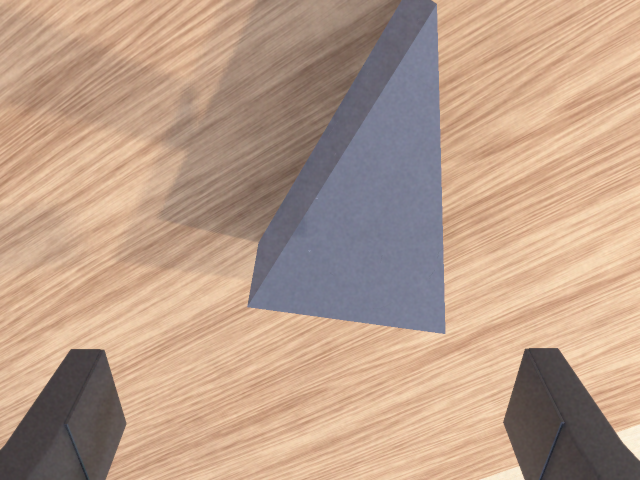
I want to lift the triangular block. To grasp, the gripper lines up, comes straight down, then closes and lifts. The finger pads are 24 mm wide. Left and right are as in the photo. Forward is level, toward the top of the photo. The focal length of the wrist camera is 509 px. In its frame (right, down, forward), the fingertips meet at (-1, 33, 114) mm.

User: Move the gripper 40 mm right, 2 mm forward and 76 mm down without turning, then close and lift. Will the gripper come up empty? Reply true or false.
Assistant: true
